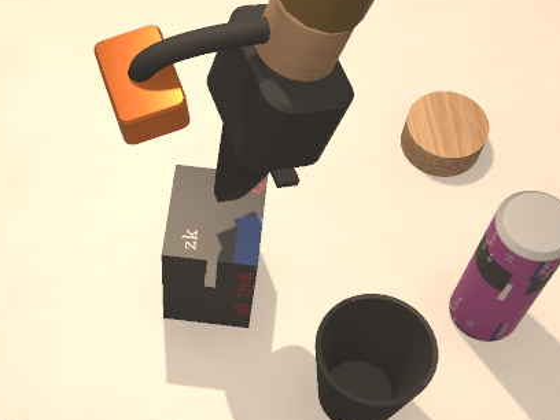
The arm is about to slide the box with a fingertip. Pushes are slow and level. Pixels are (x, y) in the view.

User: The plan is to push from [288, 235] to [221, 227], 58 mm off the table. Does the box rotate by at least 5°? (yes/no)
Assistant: yes
